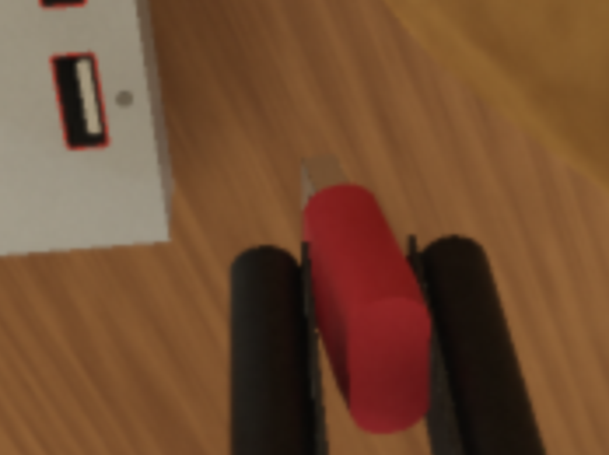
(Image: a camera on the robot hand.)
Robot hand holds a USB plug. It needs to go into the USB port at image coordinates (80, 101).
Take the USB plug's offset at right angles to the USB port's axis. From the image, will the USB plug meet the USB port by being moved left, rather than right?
Yes

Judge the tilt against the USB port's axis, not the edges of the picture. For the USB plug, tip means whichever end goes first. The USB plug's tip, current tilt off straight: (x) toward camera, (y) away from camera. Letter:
y

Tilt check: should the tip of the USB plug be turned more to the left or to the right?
right

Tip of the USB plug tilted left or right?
Left

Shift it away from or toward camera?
Toward

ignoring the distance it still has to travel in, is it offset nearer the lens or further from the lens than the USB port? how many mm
further from the lens, 11 mm
